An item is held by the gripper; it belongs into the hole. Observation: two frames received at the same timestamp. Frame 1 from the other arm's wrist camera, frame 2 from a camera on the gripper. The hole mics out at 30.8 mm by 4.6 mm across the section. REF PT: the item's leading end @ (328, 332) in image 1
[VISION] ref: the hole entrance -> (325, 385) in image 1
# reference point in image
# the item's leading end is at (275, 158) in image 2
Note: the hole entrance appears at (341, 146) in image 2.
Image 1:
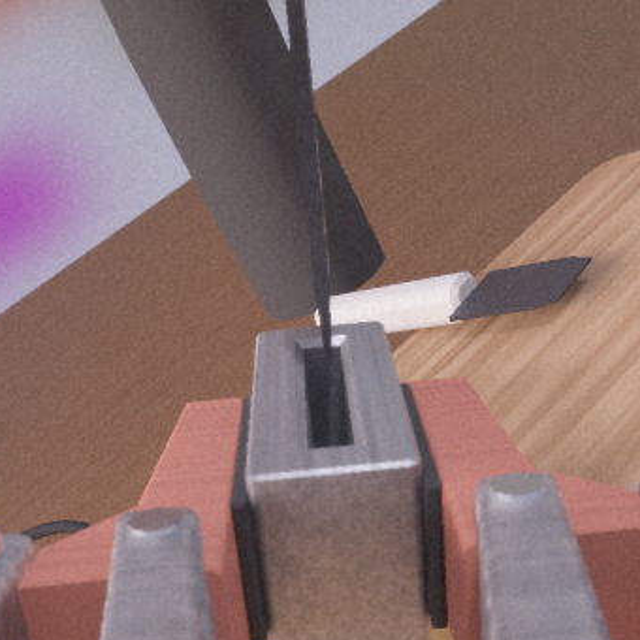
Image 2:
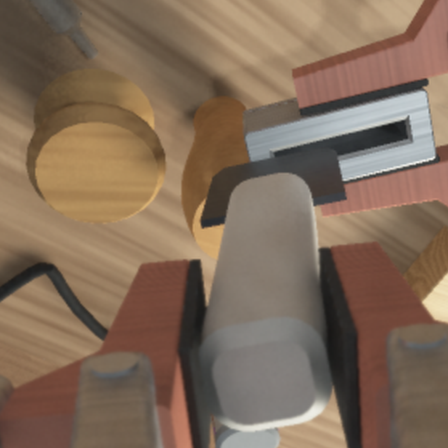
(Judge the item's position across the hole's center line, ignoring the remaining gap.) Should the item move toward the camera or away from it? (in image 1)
toward
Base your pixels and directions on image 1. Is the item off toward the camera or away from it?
away
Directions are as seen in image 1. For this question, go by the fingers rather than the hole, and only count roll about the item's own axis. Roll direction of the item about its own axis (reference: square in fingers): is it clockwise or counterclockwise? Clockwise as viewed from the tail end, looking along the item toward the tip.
Counterclockwise
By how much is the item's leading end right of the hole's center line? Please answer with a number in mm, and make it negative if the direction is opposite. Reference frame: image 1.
0.9
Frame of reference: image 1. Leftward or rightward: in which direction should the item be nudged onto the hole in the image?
Leftward
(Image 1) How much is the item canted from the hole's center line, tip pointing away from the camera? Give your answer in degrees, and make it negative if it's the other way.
-3
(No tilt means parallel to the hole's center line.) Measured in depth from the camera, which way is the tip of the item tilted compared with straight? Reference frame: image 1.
Toward the camera
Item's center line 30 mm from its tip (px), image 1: (302, 65)
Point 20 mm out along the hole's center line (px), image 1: (306, 197)
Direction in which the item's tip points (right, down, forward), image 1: [0.09, 0.90, 0.42]
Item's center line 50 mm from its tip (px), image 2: (272, 226)
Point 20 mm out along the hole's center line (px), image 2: (352, 166)
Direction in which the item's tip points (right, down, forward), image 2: [0.02, -0.46, 0.89]
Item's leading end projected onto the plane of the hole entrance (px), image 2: (275, 158)
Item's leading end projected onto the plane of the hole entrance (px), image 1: (328, 339)
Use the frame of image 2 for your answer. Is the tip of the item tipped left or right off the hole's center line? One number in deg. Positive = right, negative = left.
3
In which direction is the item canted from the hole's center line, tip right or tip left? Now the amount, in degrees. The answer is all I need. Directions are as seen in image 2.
Right, 3°
